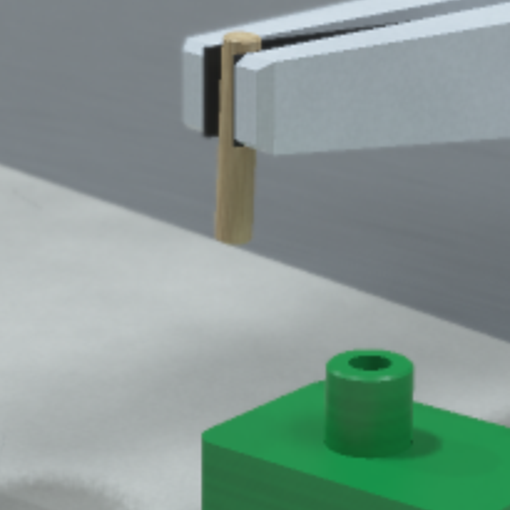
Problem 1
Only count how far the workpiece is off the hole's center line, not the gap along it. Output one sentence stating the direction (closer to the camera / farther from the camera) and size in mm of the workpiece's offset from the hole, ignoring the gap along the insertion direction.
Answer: The workpiece is 26 mm farther from the camera.
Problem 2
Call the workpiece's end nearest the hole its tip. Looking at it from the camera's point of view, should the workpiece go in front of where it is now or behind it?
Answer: front
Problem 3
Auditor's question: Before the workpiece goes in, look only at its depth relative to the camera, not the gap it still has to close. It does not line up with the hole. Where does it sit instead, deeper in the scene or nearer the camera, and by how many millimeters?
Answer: Deeper in the scene, 26 mm
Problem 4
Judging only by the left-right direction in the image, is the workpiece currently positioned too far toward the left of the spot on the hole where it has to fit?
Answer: Yes
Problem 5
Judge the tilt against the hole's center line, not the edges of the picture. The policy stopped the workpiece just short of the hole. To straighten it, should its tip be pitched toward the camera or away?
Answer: Its tip should be pitched toward the camera.
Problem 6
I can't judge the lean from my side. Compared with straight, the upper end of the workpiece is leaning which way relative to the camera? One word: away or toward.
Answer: toward
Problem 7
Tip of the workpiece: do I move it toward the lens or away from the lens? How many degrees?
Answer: Toward the lens, 3°
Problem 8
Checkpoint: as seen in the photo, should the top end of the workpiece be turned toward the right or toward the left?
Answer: left
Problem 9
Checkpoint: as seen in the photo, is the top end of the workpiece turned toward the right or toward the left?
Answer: right
